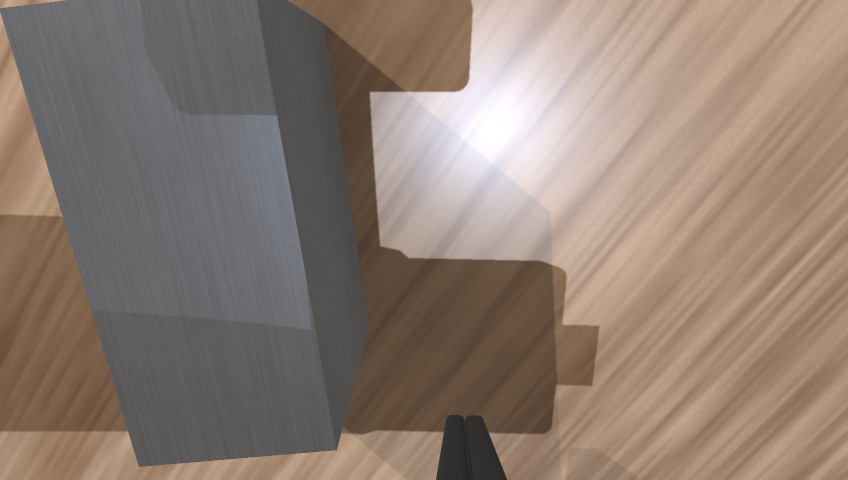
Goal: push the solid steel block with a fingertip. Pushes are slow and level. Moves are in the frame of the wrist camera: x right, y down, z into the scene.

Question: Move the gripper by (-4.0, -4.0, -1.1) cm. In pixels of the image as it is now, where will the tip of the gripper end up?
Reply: (284, 273)

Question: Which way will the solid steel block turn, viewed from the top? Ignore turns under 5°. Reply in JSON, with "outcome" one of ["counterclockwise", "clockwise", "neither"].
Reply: {"outcome": "clockwise"}

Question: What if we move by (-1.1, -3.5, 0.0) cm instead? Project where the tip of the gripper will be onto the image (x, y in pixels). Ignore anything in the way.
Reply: (419, 289)

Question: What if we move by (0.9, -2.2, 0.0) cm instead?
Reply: (499, 345)
